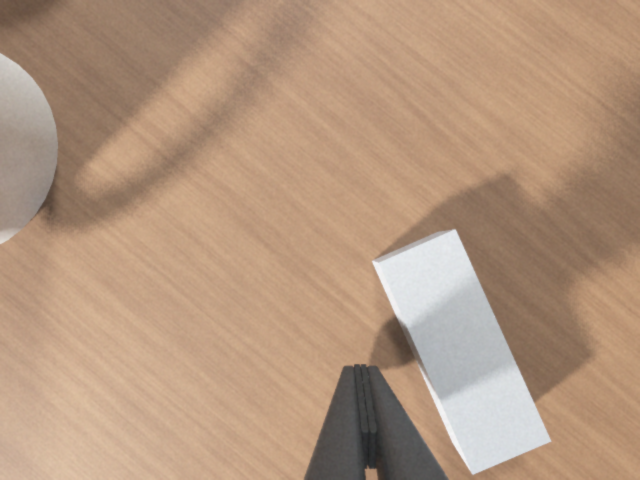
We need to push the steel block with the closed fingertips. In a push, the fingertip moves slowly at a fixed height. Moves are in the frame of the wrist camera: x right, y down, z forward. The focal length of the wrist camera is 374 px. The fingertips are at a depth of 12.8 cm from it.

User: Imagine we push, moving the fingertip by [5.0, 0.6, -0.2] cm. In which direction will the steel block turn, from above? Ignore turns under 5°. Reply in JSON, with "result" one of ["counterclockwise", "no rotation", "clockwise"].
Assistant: {"result": "counterclockwise"}

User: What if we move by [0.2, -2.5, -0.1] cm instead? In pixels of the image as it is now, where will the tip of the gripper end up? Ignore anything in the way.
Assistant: [366, 306]
